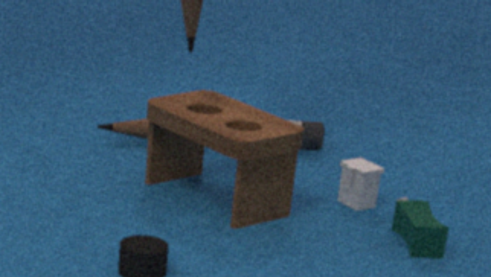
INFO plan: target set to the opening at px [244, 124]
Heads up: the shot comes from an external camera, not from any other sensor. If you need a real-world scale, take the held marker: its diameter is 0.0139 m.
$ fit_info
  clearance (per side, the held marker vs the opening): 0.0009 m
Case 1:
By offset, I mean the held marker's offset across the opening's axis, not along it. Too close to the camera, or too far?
Too far.
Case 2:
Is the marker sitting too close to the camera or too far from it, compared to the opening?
Too far
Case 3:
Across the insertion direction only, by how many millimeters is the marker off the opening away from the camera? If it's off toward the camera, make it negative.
+15.2 mm
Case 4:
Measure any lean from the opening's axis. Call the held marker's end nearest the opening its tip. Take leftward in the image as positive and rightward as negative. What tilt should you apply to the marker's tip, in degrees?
3°
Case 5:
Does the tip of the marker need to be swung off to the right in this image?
No.
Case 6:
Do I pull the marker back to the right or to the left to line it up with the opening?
right
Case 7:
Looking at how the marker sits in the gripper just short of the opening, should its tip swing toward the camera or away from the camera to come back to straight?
Its tip should swing 5° toward the camera.
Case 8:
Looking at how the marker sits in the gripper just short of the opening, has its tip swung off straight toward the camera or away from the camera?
Its tip has swung 5° away from the camera.
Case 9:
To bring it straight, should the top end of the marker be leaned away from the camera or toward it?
Lean it 5 degrees away from the camera.
